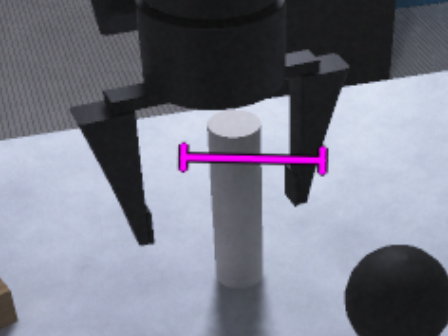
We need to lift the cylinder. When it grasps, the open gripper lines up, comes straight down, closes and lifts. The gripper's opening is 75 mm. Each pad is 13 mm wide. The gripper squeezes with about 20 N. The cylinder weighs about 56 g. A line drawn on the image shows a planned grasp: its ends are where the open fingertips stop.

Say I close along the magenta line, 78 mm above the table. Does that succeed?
Yes.
